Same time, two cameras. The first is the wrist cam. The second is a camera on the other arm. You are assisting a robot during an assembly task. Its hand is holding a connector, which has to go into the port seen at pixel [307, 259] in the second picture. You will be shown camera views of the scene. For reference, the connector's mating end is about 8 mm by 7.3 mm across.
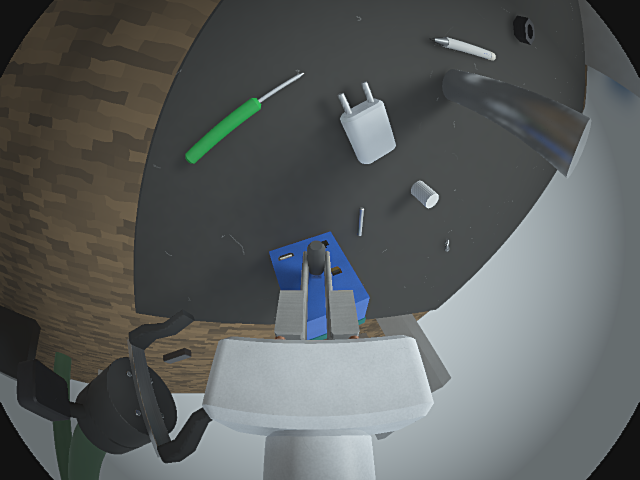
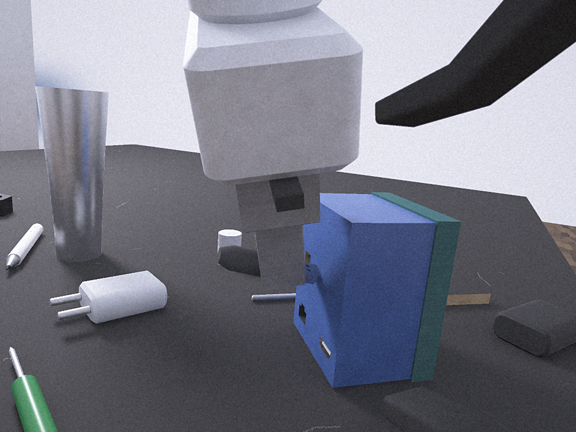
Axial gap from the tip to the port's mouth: 1.2 mm
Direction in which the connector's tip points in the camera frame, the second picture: [0.91, 0.24, 0.34]
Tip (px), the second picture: (315, 275)

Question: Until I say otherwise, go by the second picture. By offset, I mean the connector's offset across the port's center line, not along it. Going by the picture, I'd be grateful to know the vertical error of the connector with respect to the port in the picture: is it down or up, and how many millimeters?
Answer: Down, 8.4 mm

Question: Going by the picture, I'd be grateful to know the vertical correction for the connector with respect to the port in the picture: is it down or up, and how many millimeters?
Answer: Up, 8.4 mm

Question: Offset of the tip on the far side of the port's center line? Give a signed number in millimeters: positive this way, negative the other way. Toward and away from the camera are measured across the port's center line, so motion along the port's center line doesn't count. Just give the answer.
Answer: -14.7
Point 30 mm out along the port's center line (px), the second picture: (253, 260)
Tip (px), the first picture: (316, 274)

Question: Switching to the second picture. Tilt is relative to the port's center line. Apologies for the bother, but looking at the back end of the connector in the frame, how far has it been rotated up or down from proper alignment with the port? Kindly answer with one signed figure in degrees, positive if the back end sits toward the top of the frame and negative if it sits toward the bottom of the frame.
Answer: +12.6°

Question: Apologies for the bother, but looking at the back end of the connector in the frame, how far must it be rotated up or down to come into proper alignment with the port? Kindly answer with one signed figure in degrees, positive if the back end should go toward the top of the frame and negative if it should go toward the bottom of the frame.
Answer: -12.6°
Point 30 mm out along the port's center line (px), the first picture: (335, 247)
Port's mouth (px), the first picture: (335, 270)
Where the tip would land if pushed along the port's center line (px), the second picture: (317, 275)
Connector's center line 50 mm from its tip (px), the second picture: (221, 255)

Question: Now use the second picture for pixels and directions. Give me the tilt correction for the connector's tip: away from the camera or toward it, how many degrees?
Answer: Toward the camera, 5.6°

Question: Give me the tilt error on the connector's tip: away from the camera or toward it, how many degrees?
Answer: Away from the camera, 5.6°
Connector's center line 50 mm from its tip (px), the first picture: (316, 246)
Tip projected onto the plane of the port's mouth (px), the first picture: (316, 275)

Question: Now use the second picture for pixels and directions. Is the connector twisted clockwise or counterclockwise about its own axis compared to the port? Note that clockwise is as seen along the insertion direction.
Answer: Clockwise

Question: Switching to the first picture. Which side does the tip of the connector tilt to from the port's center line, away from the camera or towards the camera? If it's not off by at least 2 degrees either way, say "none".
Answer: Away

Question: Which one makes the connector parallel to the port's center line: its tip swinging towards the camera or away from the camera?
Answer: Towards
